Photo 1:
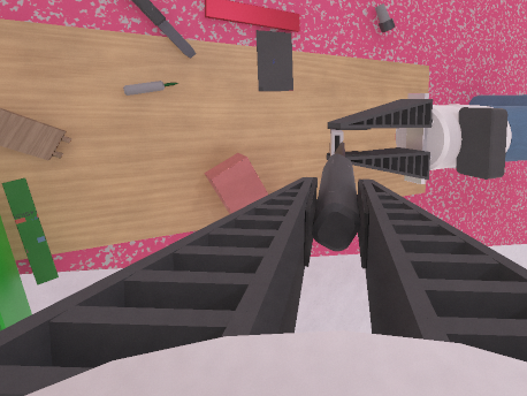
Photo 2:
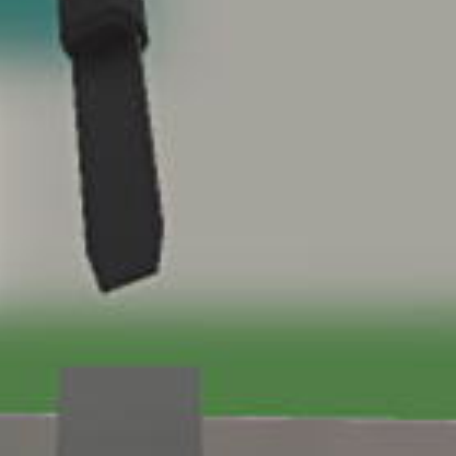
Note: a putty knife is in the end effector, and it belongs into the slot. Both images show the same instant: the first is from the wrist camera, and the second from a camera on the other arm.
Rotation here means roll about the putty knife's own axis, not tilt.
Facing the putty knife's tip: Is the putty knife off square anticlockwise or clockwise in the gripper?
anticlockwise

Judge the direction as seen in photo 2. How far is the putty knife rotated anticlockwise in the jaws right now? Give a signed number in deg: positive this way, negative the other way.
28

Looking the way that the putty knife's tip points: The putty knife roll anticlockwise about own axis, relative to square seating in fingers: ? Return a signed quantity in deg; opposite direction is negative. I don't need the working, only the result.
-28

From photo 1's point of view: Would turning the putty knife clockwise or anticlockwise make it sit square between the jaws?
anticlockwise

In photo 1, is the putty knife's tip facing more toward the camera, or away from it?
away
